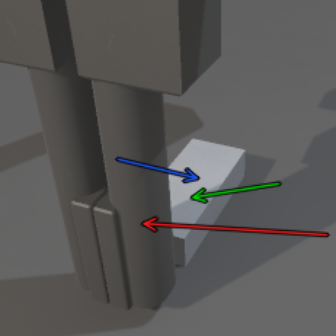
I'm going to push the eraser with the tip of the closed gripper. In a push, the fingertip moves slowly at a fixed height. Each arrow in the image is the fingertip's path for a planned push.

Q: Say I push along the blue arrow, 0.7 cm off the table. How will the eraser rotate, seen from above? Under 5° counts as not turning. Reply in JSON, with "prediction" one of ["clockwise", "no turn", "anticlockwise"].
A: {"prediction": "clockwise"}
